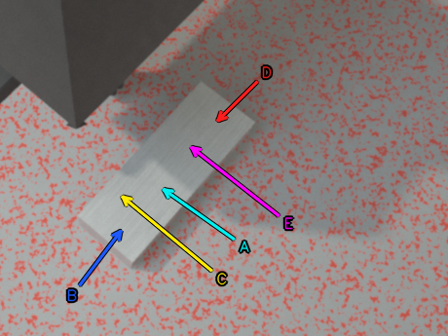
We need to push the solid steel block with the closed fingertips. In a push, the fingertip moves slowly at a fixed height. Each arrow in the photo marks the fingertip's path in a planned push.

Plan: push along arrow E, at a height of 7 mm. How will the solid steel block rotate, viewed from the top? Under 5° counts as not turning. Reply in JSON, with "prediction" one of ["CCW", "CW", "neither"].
{"prediction": "CCW"}
